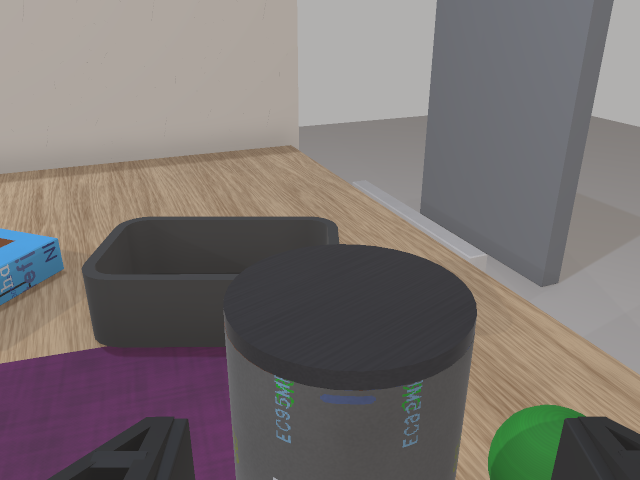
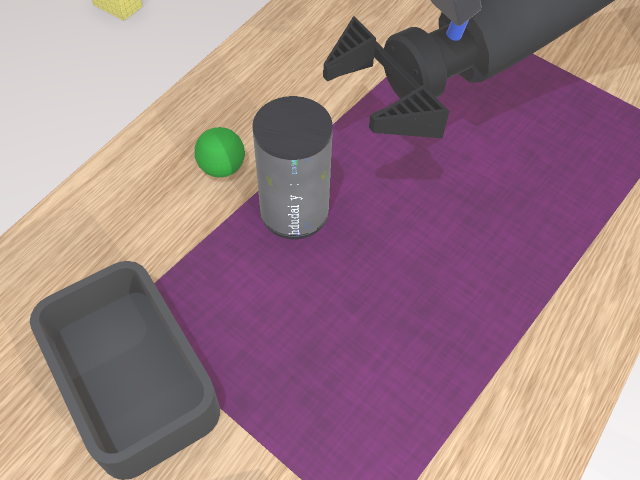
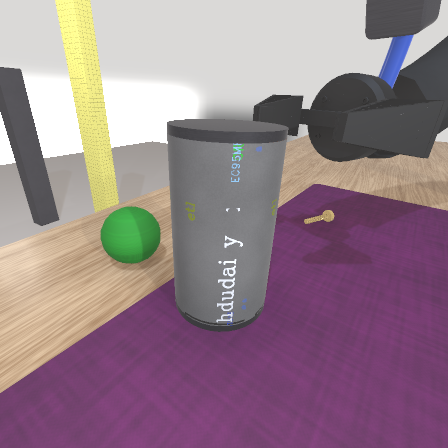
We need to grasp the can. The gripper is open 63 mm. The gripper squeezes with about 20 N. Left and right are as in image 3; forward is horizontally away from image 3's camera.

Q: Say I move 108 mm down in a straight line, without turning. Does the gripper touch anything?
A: Yes
